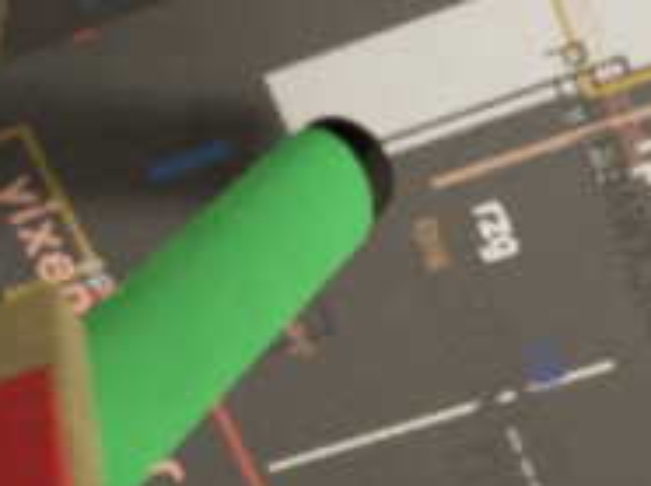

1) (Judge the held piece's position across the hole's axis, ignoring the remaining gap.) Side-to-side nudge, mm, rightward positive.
2.0 mm
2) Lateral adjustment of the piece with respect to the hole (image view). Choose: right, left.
Right
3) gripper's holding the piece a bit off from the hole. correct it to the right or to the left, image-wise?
to the right
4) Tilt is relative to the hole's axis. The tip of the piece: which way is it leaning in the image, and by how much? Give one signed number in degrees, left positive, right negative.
-23°
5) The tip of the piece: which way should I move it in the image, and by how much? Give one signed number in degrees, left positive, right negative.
23°
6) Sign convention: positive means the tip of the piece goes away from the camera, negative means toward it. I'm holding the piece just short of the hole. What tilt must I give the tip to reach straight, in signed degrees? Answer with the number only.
-13
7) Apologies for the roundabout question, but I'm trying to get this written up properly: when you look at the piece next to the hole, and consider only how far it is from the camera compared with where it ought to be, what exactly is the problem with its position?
It's too close to the camera
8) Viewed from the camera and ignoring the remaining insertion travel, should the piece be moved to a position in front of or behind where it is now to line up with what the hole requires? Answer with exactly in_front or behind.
behind
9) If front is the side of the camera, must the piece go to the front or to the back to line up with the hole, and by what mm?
To the back, 3.7 mm.
